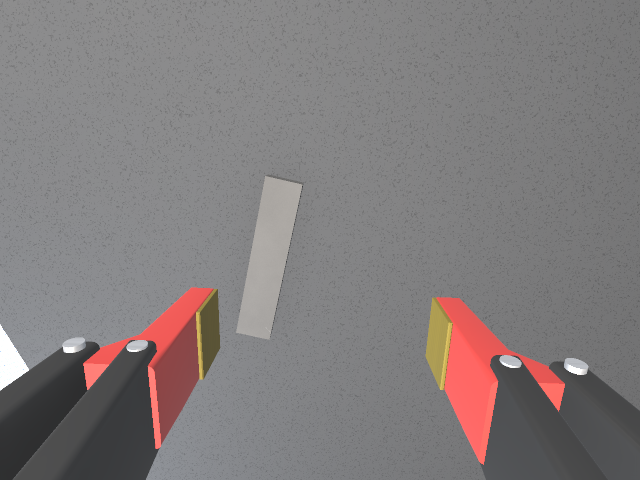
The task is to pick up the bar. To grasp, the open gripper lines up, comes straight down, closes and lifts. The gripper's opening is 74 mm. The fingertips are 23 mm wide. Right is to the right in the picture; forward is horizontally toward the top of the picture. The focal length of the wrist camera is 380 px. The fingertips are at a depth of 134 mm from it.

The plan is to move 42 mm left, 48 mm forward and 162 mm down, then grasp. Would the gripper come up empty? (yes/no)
yes

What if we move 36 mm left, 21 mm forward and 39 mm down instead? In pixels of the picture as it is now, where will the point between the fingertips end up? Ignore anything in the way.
[244, 236]

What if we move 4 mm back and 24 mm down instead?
[324, 305]

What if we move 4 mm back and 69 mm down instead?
[325, 268]

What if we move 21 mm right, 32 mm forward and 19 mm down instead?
[381, 223]
